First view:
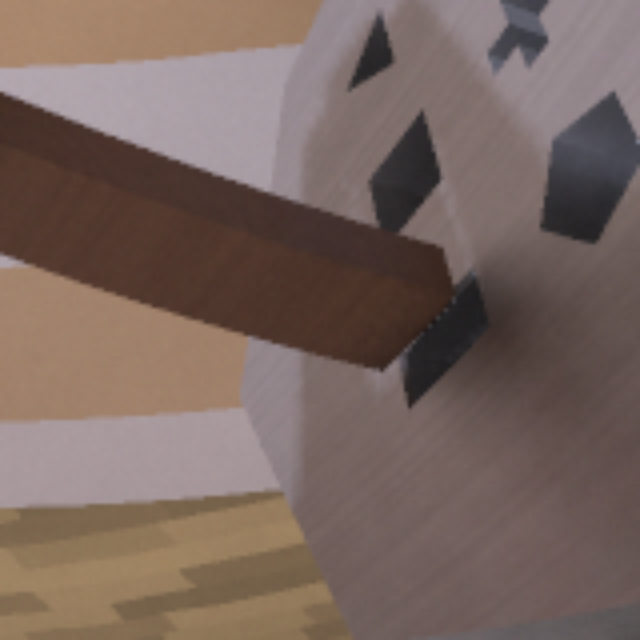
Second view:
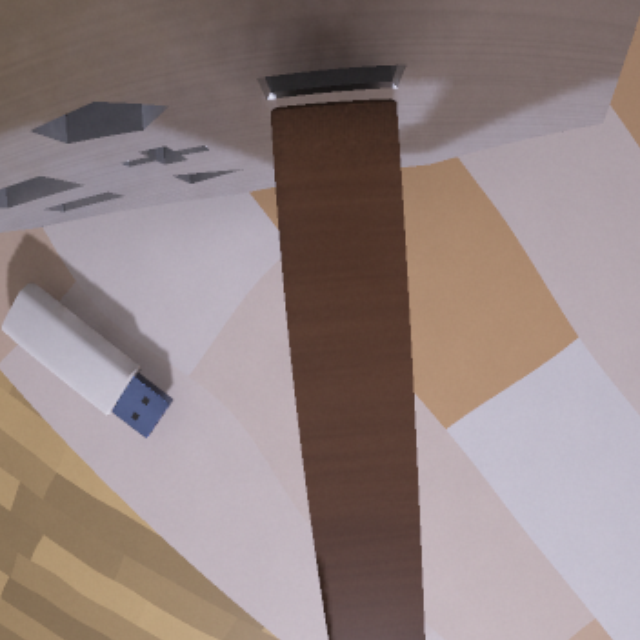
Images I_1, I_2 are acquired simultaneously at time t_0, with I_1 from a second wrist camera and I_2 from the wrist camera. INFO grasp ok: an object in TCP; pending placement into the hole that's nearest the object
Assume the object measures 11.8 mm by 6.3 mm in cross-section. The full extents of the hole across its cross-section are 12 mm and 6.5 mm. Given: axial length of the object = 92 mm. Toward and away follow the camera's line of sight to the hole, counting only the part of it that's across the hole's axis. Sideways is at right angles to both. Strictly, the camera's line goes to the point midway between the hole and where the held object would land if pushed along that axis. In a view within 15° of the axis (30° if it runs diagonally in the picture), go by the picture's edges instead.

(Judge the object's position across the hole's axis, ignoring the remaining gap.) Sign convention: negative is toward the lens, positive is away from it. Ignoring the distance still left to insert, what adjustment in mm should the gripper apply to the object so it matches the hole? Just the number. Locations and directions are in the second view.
-3
